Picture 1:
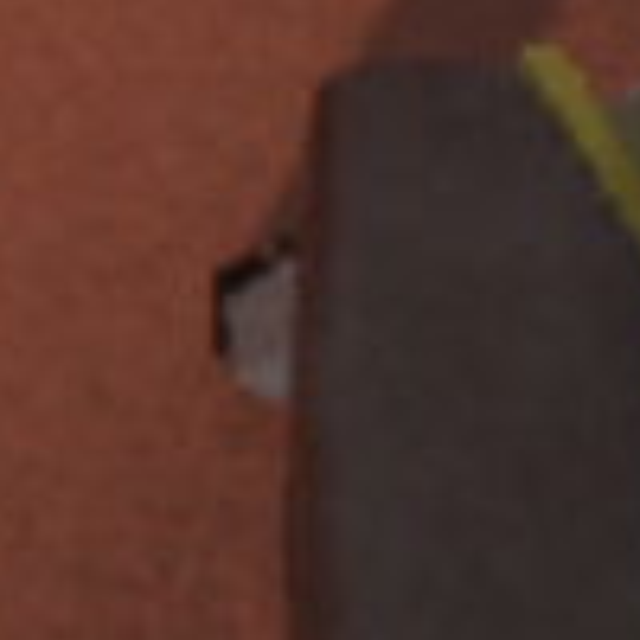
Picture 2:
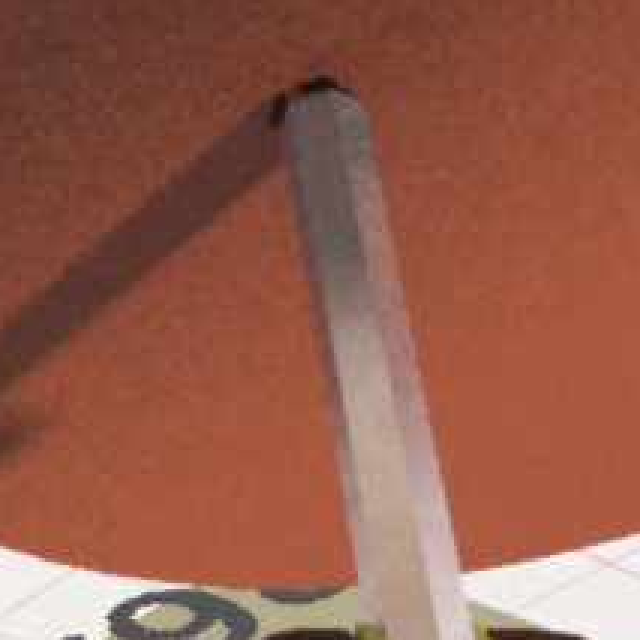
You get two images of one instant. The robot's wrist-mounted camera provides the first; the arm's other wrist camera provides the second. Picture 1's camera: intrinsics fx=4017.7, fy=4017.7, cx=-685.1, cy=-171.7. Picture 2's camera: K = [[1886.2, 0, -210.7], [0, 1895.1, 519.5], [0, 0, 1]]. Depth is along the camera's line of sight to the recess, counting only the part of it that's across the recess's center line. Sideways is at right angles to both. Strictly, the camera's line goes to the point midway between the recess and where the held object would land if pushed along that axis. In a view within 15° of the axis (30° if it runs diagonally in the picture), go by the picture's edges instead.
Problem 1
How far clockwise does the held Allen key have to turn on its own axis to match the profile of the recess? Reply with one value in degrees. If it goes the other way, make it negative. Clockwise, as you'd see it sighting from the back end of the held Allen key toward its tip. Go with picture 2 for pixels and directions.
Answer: 3
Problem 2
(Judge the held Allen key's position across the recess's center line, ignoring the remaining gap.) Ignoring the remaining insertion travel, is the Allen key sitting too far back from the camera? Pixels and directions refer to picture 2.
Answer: No.
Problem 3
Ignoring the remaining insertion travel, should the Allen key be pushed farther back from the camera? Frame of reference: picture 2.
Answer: Yes.
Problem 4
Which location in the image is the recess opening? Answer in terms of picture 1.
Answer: (285, 313)
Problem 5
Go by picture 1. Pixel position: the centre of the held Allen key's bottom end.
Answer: (294, 338)
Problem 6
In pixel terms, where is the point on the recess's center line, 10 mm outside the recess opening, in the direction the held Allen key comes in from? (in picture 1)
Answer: (353, 282)
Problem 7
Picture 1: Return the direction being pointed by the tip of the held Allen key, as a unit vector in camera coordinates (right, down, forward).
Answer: [0.00, 0.22, 0.97]
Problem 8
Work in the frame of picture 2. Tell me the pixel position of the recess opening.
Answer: (310, 108)
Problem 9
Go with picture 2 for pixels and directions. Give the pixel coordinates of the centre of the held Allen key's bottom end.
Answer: (319, 114)
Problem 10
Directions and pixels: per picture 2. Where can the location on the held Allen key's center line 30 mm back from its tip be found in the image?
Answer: (392, 491)
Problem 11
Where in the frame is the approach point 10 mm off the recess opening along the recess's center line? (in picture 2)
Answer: (332, 221)
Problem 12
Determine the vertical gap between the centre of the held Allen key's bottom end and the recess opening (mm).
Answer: 1.6 mm
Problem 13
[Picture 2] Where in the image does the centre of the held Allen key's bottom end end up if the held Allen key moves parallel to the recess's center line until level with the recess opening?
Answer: (316, 97)
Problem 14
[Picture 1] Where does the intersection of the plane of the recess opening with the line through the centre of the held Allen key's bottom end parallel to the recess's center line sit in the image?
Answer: (284, 342)
